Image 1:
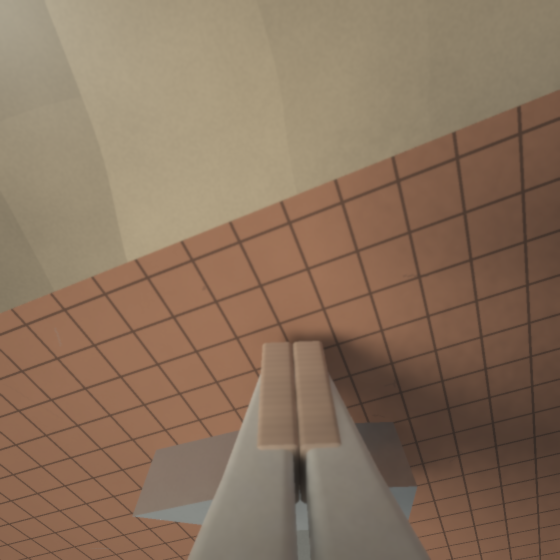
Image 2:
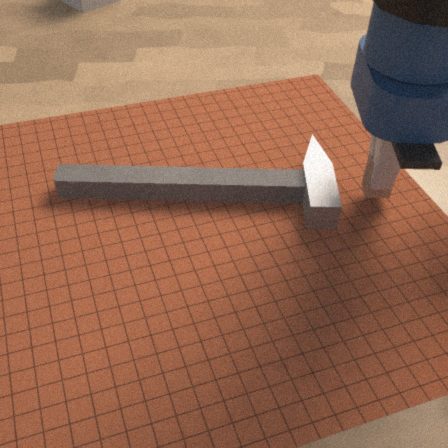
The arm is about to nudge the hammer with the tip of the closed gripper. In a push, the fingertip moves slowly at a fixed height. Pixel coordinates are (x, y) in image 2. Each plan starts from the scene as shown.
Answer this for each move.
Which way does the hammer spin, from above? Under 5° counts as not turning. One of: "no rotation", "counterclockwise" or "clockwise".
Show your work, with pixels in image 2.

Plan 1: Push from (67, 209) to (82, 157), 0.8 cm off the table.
Center of mass: (300, 186)
Looking along the push, its line passes 16.9 cm left of the center of mass.
Pushing on the left turns it clockwise.
Answer: clockwise

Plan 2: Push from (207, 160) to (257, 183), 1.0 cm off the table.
Center of mass: (300, 186)
Looking along the push, its line passes 1.6 cm right of the center of mass.
Pushing on the right turns it counterclockwise.
Answer: counterclockwise

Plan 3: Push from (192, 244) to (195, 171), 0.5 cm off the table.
Center of mass: (300, 186)
Looking along the push, its line passes 7.9 cm left of the center of mass.
Pushing on the left turns it clockwise.
Answer: clockwise

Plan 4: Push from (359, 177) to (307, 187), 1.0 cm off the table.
Center of mass: (300, 186)
Looking along the push, its line passes 0.1 cm left of the center of mass.
That leaves almost no lever to turn it.
Answer: no rotation

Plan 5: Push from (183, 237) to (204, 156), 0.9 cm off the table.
Center of mass: (300, 186)
Looking along the push, its line passes 7.7 cm left of the center of mass.
Pushing on the left turns it clockwise.
Answer: clockwise

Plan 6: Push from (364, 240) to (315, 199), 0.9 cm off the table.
Center of mass: (300, 186)
The line of the push goes through the center of mass.
That leaves almost no lever to turn it.
Answer: no rotation

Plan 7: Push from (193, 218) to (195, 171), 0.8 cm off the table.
Center of mass: (300, 186)
Looking along the push, its line passes 7.9 cm left of the center of mass.
Pushing on the left turns it clockwise.
Answer: clockwise

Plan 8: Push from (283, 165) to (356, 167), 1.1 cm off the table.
Center of mass: (300, 186)
Looking along the push, its line passes 2.4 cm left of the center of mass.
Pushing on the left turns it clockwise.
Answer: clockwise
